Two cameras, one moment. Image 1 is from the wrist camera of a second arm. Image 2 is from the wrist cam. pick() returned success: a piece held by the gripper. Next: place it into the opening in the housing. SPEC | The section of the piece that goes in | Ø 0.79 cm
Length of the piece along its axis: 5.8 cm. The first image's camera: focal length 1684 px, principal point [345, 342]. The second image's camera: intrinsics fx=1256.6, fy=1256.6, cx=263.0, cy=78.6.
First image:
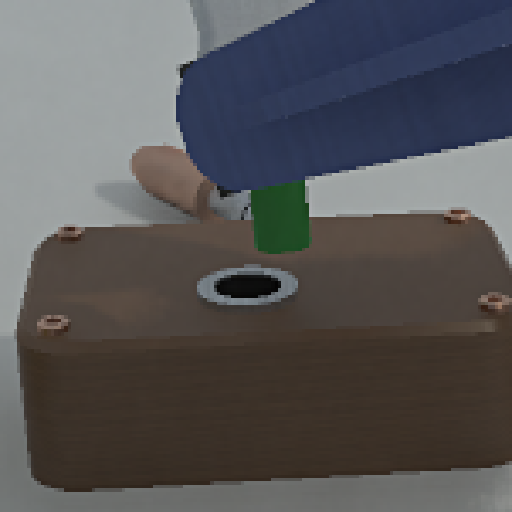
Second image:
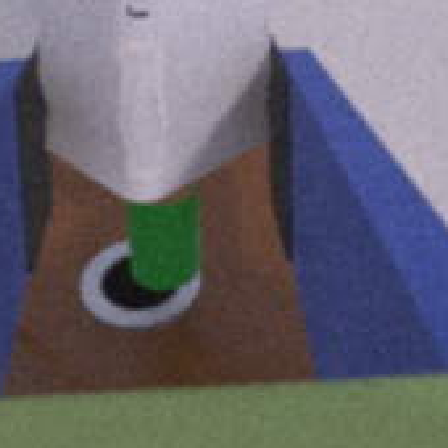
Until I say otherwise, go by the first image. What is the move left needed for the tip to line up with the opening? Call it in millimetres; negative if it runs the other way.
5
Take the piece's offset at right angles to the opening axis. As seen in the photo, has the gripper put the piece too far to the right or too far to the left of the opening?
It has put it too far to the right.
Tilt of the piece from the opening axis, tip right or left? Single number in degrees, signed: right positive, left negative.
4
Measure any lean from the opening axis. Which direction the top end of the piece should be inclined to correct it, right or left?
It should be inclined to the right.
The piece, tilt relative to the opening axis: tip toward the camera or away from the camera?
Toward
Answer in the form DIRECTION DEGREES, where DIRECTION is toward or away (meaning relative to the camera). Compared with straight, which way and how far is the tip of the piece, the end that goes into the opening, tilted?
toward 7
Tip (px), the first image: [283, 246]
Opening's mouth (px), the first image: [247, 285]
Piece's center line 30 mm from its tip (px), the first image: [261, 30]
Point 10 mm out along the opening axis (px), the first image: [244, 218]
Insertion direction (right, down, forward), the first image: [0.02, 0.91, 0.41]
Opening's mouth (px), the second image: [140, 280]
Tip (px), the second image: [166, 268]
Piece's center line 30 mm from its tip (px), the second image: [154, 34]
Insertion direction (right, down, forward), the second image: [0.04, 0.80, 0.60]
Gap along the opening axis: 6 mm
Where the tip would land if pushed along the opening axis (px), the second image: [170, 302]
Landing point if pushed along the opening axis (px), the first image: [284, 283]
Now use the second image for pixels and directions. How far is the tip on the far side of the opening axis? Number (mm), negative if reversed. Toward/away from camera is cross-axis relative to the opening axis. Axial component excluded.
-4
